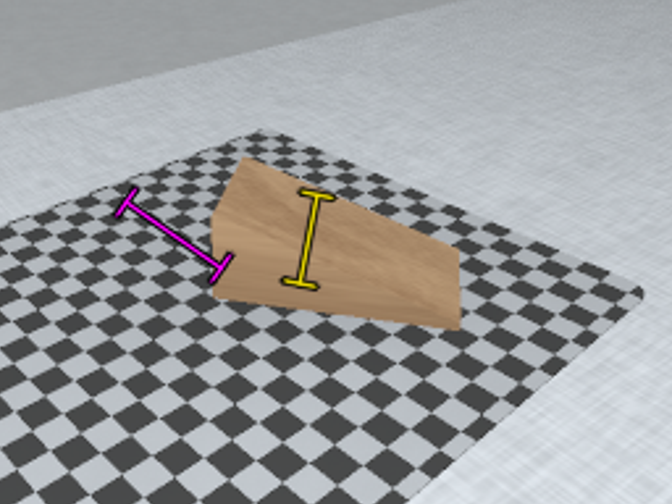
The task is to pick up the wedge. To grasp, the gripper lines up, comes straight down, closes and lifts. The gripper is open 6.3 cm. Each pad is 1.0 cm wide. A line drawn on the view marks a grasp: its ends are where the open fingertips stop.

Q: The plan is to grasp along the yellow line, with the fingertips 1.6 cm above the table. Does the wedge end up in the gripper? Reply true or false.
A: true
